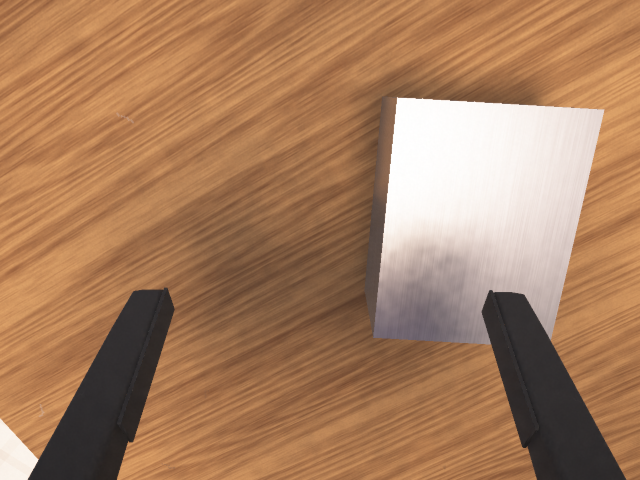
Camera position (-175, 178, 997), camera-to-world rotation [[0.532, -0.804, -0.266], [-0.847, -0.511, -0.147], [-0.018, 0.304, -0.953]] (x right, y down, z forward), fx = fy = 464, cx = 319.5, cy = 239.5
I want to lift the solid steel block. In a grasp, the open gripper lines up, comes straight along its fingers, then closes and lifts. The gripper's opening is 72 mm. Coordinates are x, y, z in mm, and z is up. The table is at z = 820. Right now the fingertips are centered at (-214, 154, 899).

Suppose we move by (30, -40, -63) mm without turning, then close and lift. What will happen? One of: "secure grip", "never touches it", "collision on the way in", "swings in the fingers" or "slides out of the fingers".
secure grip
